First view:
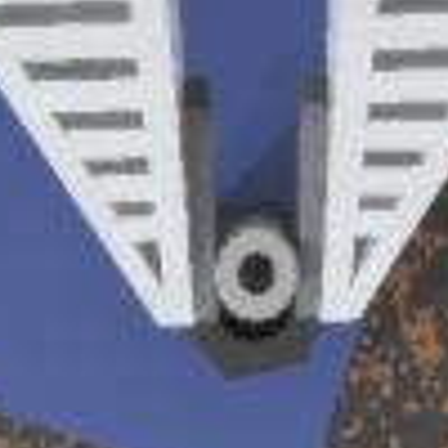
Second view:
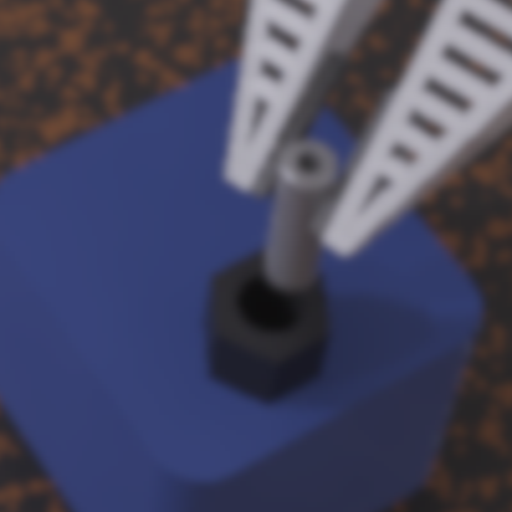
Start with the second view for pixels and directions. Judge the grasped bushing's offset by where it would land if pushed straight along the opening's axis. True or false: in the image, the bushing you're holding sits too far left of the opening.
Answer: False
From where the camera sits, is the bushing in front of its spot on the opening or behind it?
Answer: behind
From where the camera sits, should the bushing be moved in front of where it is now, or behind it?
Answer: in front
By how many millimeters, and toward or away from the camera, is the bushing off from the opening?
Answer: 3.2 mm away from the camera.
